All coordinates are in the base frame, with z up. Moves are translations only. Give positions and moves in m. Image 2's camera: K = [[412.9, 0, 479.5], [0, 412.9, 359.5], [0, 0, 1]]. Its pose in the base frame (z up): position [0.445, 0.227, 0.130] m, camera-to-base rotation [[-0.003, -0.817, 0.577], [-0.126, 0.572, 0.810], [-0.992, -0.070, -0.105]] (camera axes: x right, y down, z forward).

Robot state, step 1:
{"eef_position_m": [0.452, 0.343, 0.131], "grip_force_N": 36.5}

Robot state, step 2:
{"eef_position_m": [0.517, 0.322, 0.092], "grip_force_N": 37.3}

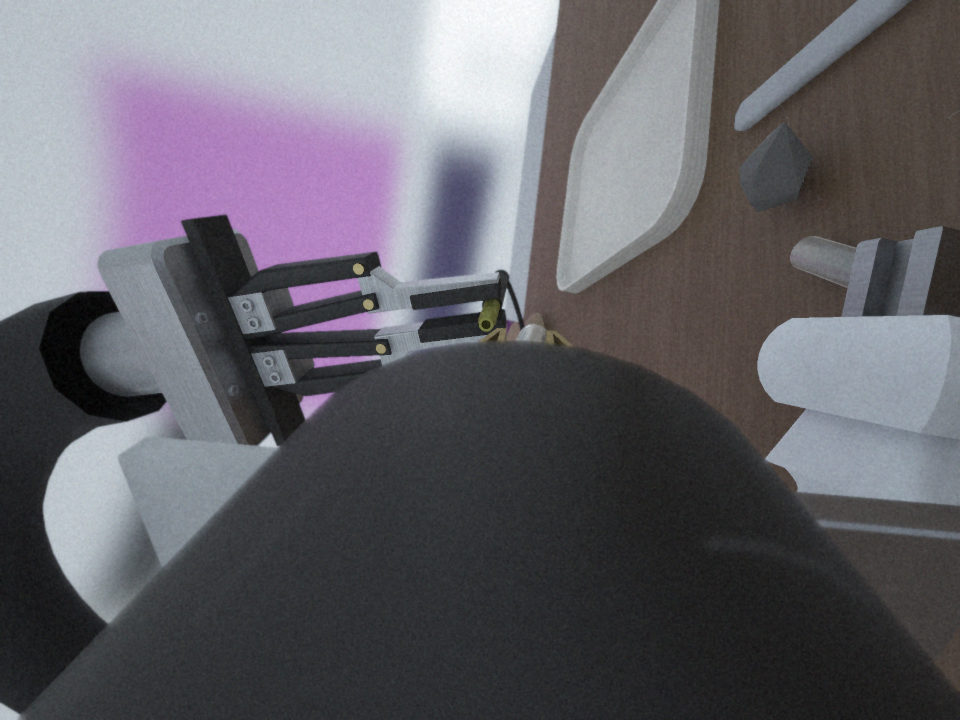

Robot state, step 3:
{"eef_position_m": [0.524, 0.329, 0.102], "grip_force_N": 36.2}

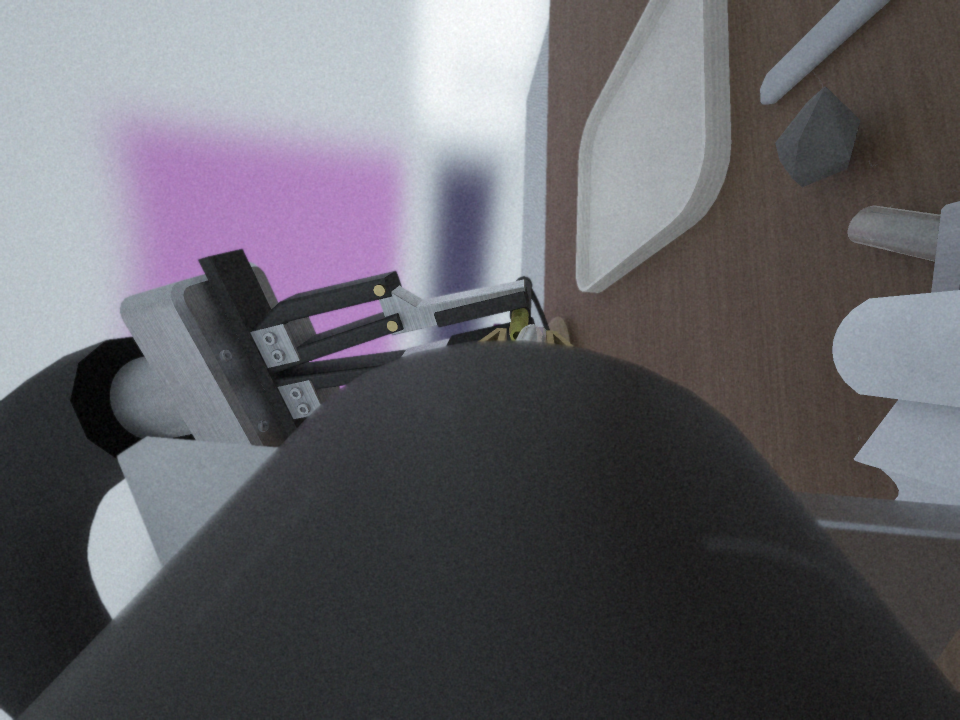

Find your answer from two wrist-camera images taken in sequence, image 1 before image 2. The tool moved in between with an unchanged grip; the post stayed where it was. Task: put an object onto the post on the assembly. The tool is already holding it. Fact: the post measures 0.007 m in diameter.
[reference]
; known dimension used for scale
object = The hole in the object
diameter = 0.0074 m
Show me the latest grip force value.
36.2 N
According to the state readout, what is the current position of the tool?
[0.524, 0.329, 0.102]
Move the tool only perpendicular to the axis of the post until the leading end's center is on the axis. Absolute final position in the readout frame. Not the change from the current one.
[0.524, 0.330, 0.108]
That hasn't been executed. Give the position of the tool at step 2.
[0.517, 0.322, 0.092]
